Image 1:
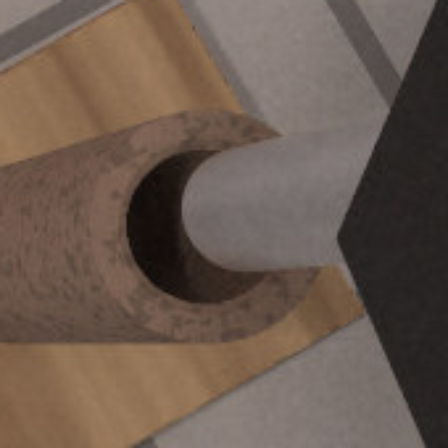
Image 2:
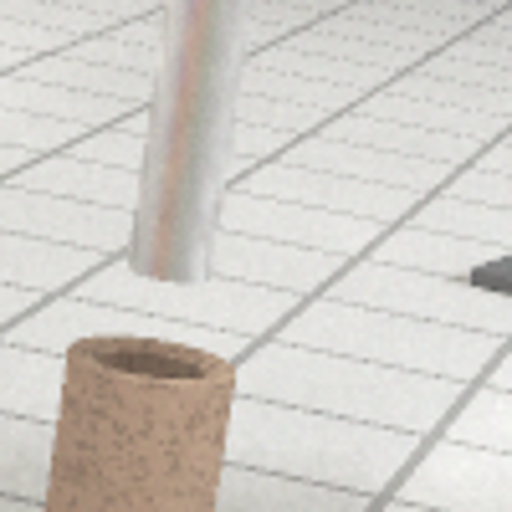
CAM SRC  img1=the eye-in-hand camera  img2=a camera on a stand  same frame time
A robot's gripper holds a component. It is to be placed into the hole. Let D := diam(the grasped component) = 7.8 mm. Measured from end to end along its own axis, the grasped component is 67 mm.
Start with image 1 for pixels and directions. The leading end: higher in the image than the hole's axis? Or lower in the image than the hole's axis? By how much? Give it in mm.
0.7 mm higher

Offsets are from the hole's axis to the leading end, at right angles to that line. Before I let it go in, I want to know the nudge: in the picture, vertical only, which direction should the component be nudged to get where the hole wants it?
Down
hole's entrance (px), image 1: (208, 226)
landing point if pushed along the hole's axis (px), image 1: (194, 217)
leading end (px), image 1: (244, 209)
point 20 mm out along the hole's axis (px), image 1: (337, 206)
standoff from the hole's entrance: 8.7 mm
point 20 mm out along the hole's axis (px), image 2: (184, 148)
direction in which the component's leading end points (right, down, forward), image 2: [-0.15, 0.97, 0.21]
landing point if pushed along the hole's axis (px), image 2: (154, 363)
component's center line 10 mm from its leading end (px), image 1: (311, 198)

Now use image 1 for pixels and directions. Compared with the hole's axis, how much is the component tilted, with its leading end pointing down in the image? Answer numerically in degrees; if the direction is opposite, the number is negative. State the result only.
0.0
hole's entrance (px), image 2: (152, 360)

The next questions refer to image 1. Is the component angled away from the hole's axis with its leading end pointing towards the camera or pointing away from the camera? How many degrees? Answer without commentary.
0.1 degrees towards
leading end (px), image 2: (168, 271)

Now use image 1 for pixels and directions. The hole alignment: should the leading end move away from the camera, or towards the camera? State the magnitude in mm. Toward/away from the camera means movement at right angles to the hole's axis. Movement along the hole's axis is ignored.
0.8 mm away

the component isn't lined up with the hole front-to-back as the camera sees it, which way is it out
forward, toward the camera

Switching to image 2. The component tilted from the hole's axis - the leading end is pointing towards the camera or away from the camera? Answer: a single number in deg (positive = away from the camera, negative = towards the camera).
0.0

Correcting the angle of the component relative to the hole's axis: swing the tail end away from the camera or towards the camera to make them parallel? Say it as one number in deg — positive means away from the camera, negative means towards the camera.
0.0
